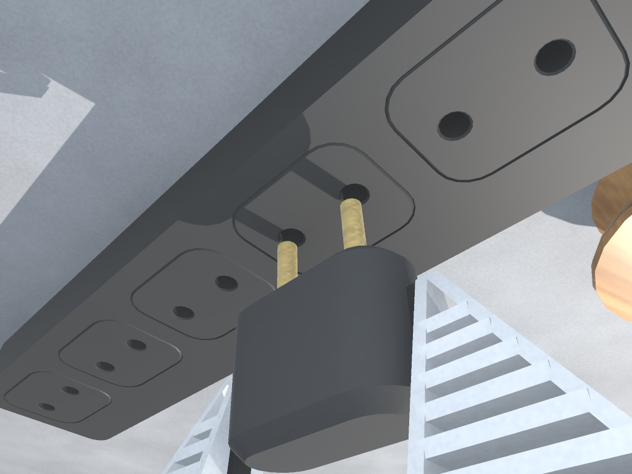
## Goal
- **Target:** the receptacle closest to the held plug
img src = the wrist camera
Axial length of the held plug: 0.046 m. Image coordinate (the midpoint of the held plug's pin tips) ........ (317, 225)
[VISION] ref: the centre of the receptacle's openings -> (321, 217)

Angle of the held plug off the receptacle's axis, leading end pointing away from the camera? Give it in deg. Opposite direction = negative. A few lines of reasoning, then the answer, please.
Leading end at (317, 225)
30 mm back along its center line: (324, 353)
If it were straight, that would be at (312, 346)
The difference has a component of 7.5 px away from the camera
At about 3.01 px/mm, that's 7.5 / 3.01 = 2.5 mm
Its rear end leans asin(2.5 / 30) = 5° that way, so its leading end points towards the camera
Answer: -5
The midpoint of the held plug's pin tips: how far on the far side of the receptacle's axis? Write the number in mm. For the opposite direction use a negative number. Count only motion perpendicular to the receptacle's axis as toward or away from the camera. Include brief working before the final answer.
Leading end at (317, 225), receptacle at (321, 217)
Gap along the axis ≈ 1.6 mm
Pushed straight in, it lands at (317, 220)
Its miss has a component of 2.7 px away from the camera
Scale that way ≈ 3.29 px/mm
Offset = 2.7 / 3.29 = 0.8 mm
Answer: 0.8
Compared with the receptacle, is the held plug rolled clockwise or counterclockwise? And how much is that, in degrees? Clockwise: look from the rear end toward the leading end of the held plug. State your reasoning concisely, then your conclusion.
Across its leading end, its midline runs from (281, 249) to (358, 198)
Matched to the receptacle, that would run from (281, 249) to (357, 198)
So it's rolled about 1° clockwise
Answer: clockwise, 1 degree
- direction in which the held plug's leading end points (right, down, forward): [-0.03, -0.77, 0.63]
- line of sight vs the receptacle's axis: 44 degrees
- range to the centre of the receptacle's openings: 11.1 cm
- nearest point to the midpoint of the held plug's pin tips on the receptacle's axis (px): (321, 223)
